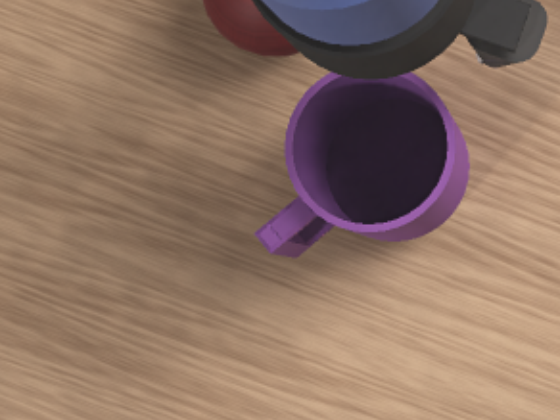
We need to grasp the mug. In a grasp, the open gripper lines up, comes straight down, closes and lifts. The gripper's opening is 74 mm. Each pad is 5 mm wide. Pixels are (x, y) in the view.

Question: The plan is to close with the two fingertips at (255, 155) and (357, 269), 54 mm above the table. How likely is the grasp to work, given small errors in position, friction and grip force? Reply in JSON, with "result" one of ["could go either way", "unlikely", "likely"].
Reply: {"result": "likely"}
